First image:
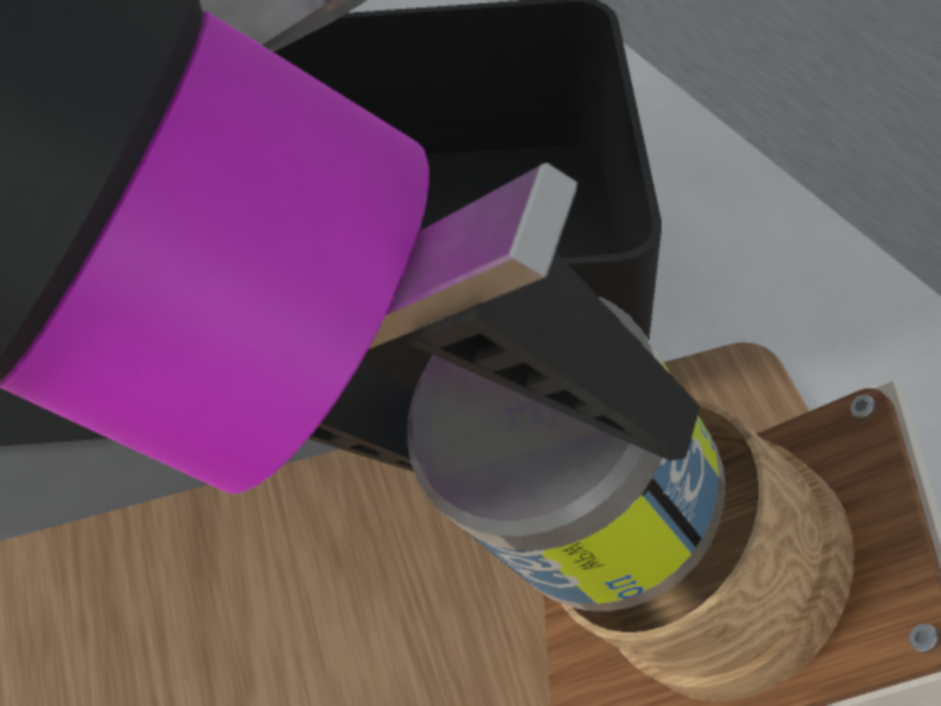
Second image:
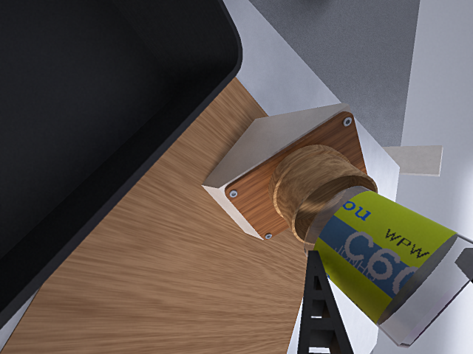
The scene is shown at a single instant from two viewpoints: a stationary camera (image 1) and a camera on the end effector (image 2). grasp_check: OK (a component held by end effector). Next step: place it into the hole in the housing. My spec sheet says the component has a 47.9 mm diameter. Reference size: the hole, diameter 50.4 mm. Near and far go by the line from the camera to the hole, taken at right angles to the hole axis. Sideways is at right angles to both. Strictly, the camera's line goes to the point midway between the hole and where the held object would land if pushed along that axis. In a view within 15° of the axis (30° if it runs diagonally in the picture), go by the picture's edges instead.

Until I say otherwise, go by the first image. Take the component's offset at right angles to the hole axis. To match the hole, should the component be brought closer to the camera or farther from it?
Closer

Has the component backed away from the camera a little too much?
Yes

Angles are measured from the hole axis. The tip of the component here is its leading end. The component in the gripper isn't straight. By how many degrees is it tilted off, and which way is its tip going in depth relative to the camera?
16°, tip away from the camera

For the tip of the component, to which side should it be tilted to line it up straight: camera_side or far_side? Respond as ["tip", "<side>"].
["tip", "camera_side"]

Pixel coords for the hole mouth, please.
(649, 513)

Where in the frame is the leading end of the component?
(612, 499)

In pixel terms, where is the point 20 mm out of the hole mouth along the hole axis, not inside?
(593, 474)

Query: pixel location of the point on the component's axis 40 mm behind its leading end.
(541, 420)

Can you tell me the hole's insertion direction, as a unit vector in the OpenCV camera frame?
[0.64, 0.47, 0.61]

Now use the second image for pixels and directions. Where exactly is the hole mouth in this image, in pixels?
(335, 213)

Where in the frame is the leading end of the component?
(334, 222)

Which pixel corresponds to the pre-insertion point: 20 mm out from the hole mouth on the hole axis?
(360, 239)

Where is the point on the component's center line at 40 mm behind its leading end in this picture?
(421, 284)

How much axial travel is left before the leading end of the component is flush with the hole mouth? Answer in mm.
6 mm

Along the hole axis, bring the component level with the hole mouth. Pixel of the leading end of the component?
(327, 214)

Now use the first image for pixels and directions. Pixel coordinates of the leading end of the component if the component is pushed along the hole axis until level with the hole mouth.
(629, 512)
